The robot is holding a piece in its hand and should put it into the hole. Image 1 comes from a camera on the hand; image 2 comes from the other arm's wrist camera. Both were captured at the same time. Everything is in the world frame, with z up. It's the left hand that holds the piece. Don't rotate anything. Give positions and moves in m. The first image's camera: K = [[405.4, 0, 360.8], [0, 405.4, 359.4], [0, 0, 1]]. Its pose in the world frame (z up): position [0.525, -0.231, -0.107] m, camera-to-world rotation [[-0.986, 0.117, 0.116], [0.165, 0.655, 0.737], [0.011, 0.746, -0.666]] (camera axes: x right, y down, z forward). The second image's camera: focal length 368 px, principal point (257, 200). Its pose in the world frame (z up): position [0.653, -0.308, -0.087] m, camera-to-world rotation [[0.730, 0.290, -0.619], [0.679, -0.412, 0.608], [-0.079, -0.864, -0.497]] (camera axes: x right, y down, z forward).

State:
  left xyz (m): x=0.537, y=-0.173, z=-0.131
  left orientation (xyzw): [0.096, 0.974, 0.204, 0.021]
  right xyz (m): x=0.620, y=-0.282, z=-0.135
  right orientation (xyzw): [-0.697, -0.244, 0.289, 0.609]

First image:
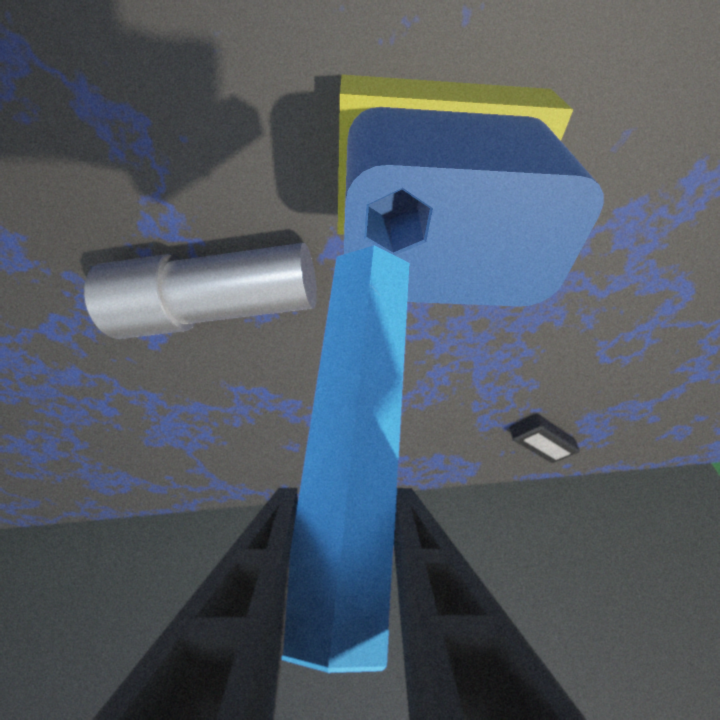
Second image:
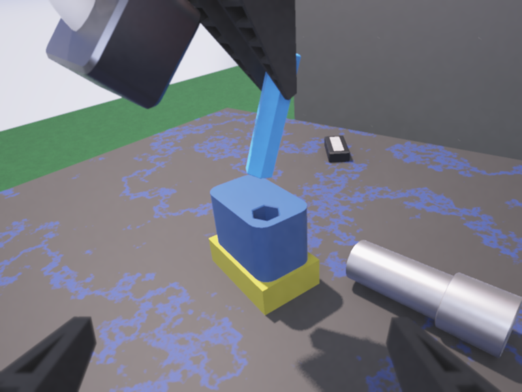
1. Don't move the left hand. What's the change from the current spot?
x=0.000, y=0.000, z=0.000
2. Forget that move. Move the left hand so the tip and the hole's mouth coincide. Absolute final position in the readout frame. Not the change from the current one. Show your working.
Now at x=0.537, y=-0.173, z=-0.131
Move by x=-0.006, y=0.009, z=-0.031
x: 0.537 - 0.006 = 0.531
y: -0.173 + 0.009 = -0.164
z: -0.131 - 0.031 = -0.162
Answer: x=0.531, y=-0.164, z=-0.162
